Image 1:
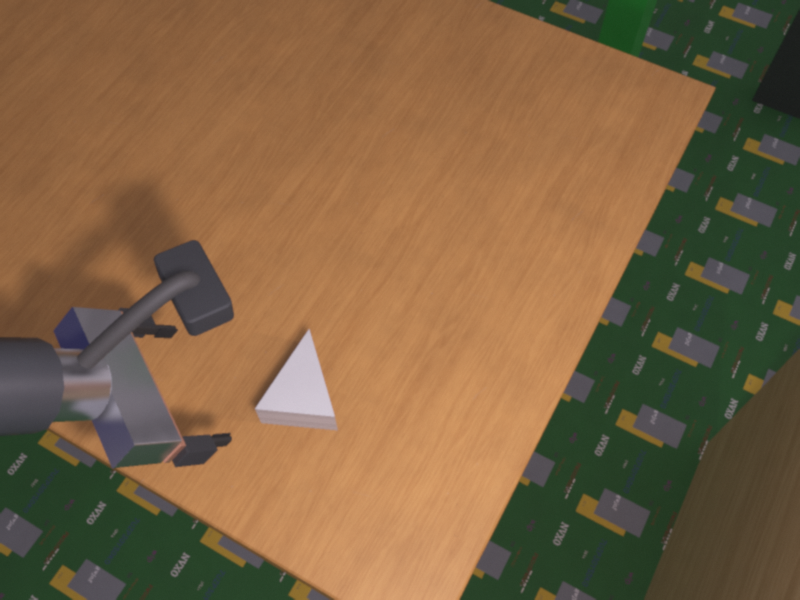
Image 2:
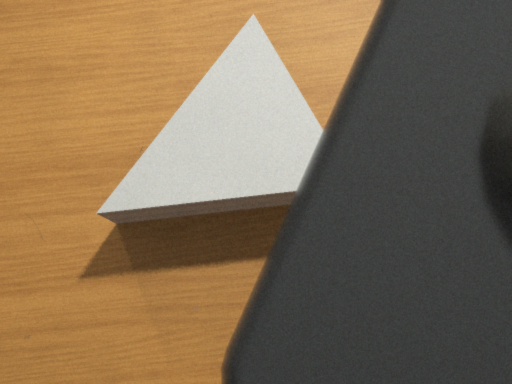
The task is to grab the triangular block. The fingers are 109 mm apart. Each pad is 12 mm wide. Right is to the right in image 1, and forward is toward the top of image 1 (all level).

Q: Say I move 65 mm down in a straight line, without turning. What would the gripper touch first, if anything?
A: Nothing
